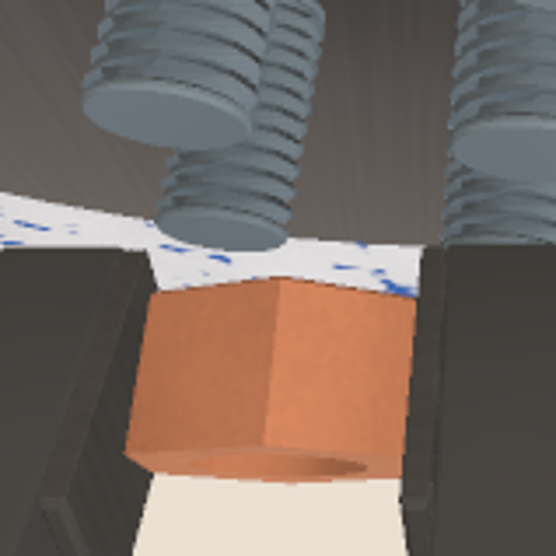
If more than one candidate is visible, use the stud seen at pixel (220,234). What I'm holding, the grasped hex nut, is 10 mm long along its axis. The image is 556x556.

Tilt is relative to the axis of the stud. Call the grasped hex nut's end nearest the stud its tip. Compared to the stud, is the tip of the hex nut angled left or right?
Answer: Left.
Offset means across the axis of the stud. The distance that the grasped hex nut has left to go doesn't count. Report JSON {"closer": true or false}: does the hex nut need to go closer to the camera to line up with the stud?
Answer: {"closer": false}
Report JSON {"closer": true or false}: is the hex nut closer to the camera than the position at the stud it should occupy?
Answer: {"closer": true}
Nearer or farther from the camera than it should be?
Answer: nearer
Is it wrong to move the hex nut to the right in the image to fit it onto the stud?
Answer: Yes
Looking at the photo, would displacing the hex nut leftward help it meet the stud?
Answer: Yes
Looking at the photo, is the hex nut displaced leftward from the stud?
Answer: No
